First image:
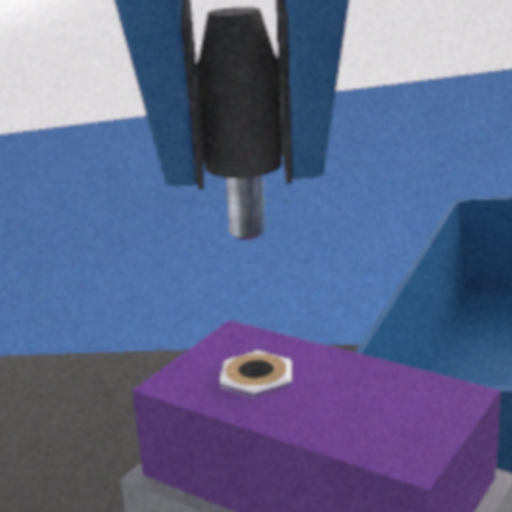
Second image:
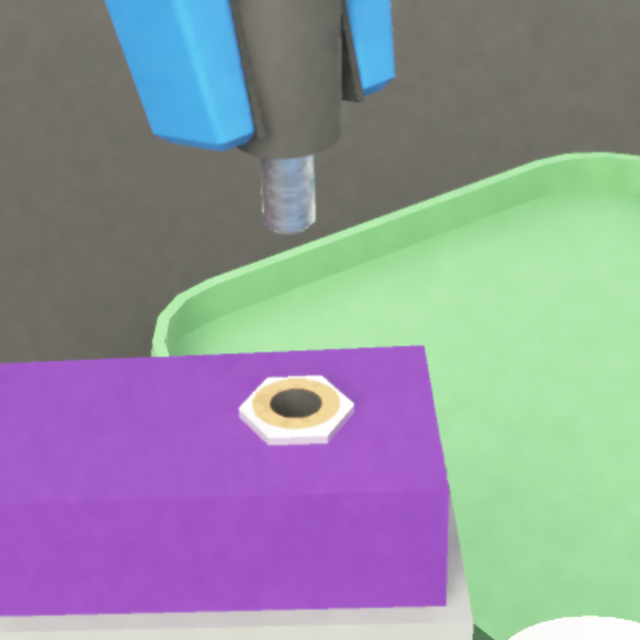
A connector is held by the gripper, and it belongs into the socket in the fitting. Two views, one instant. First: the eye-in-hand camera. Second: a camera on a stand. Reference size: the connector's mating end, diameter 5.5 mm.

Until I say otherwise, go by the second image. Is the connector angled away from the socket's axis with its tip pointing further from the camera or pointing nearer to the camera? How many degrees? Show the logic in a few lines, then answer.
Tip at [289, 225]
20 mm back along its center line: [283, 52]
If it were straight, that would be at [283, 52]
The difference has a component of 0.0 px nearer to the camera
At about 4.29 px/mm, that's 0.0 / 4.29 = 0.0 mm
Its back end leans asin(0.0 / 20) = 0° that way
Answer: 0°
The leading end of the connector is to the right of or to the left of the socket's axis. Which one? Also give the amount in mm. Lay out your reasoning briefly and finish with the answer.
Tip at [289, 225], socket at [295, 403]
Gap along the axis ≈ 23.4 mm
Pushed straight in, it lands at [295, 403]
Its miss has a component of 0.6 px to the left
Scale that way ≈ 8.94 px/mm
Offset = 0.6 / 8.94 = 0.1 mm
Answer: Left, 0.1 mm
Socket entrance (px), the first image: [255, 369]
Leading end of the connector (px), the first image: [248, 235]
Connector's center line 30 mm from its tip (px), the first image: [235, 35]
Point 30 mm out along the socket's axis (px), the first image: [244, 194]
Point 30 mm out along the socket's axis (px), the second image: [288, 170]
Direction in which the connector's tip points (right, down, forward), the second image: [0.12, 0.82, 0.56]
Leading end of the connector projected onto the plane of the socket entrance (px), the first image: [256, 369]
